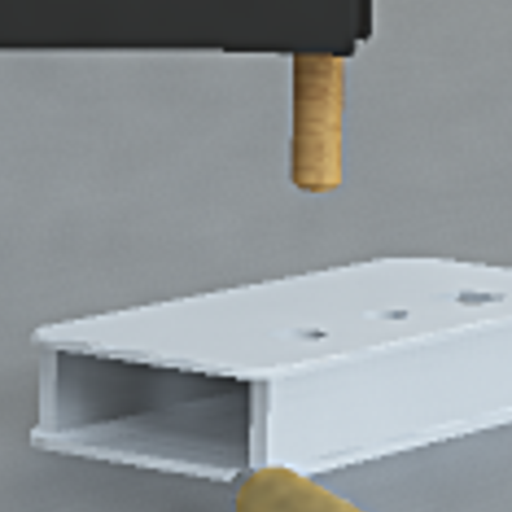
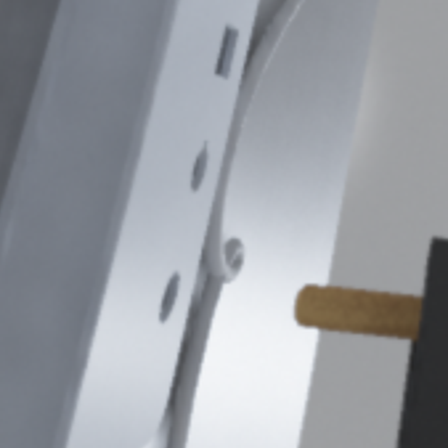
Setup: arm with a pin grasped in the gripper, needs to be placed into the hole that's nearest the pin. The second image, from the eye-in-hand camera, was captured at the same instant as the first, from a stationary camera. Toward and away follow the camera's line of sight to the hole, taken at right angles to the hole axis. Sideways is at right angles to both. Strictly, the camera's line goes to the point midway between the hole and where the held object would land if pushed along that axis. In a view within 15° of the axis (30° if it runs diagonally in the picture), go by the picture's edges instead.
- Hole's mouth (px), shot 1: [296, 334]
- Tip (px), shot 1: [316, 190]
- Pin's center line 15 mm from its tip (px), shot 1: [317, 87]
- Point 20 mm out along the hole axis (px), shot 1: [300, 198]
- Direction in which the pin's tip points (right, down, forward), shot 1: [-0.02, 1.00, 0.01]
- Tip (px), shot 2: [296, 304]
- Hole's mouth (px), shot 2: [169, 297]
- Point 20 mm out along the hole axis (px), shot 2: [285, 315]
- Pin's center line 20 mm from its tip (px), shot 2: [410, 317]
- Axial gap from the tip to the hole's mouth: 21.2 mm
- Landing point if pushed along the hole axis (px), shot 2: [175, 285]
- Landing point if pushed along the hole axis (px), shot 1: [311, 334]
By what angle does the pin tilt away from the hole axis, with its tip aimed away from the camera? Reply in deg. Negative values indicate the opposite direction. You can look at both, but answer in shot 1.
-4.3
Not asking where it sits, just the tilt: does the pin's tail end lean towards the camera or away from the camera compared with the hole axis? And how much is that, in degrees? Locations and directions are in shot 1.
Away, 4.3°
